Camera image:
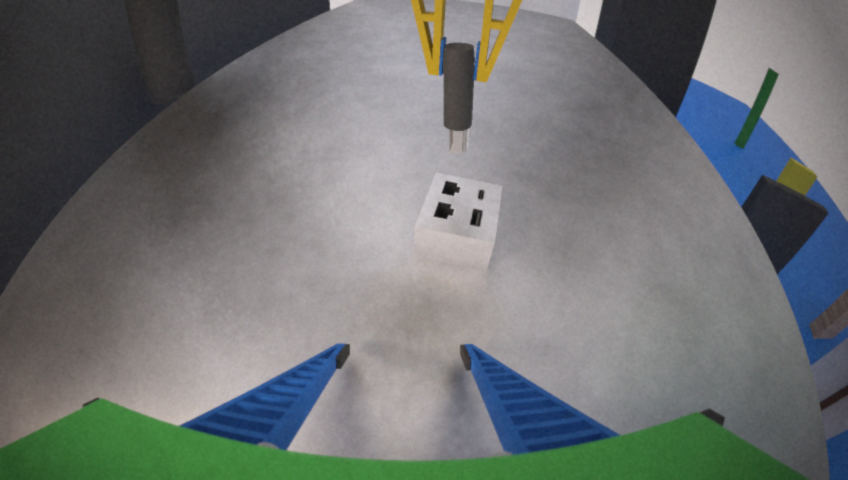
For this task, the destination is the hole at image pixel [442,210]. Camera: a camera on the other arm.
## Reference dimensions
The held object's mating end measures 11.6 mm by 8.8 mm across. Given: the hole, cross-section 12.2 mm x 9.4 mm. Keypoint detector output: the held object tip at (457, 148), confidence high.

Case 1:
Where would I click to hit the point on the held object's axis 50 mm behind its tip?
(459, 59)
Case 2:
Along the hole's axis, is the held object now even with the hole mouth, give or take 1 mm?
No
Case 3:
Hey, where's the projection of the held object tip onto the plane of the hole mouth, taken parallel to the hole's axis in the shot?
(453, 182)
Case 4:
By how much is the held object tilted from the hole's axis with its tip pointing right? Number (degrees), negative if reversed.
+4
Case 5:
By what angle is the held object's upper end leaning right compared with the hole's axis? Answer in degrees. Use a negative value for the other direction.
-4
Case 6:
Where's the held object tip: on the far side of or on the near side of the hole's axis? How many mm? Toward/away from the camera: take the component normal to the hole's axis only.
Far side, 24.8 mm
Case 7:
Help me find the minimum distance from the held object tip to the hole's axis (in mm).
25.1 mm
